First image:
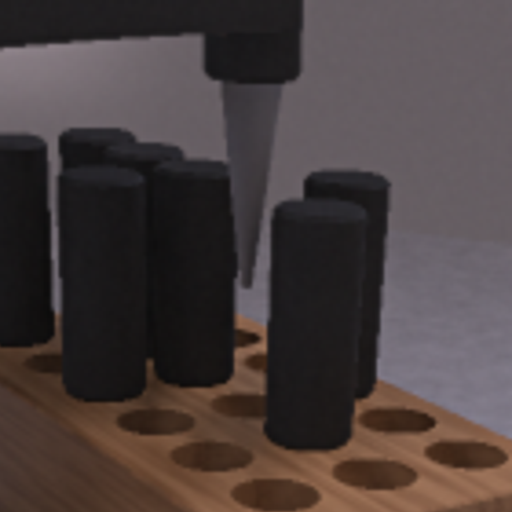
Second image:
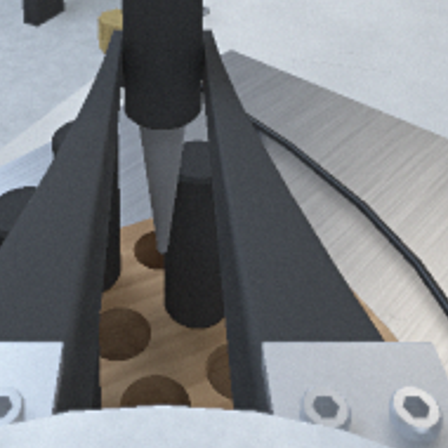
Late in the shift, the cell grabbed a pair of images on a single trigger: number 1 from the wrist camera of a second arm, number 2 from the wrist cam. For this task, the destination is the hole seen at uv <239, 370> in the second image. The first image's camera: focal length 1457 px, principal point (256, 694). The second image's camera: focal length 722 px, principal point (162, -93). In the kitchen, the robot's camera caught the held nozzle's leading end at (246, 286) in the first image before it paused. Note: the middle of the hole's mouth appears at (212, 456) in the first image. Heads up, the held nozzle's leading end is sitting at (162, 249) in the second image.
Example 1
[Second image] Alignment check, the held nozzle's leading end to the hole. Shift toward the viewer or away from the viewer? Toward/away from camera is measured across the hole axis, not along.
Toward
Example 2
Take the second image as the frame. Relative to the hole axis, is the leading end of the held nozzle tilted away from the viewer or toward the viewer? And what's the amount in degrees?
0°
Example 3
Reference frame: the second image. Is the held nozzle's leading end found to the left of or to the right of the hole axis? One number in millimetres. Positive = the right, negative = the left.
-19
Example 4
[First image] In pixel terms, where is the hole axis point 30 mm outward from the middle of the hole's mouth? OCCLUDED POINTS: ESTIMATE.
(215, 302)
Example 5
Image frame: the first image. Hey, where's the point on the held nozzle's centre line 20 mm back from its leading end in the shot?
(249, 181)
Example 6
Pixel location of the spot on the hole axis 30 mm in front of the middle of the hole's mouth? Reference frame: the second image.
(243, 268)
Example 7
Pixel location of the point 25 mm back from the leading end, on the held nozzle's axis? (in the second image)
(162, 160)
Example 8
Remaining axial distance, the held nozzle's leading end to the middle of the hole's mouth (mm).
28 mm
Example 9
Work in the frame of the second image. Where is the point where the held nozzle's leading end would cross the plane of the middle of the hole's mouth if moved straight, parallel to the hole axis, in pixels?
(162, 341)
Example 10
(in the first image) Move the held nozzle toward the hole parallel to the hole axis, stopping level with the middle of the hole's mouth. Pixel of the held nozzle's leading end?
(242, 423)
